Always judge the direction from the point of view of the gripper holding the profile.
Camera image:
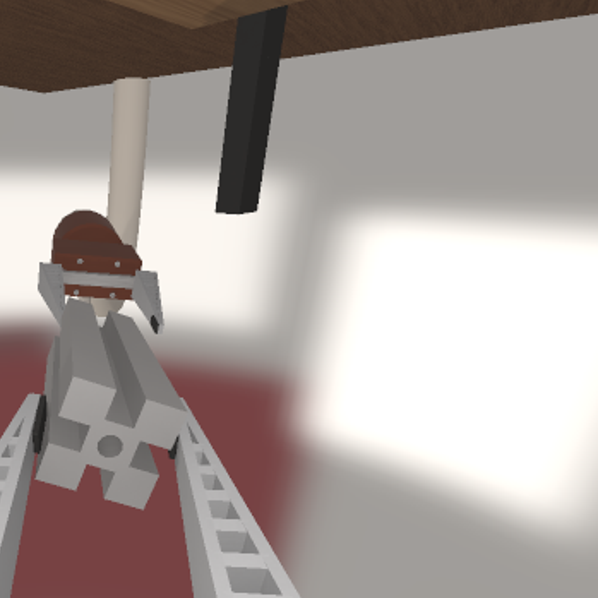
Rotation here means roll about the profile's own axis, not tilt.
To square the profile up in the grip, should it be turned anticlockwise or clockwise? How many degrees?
19° anticlockwise
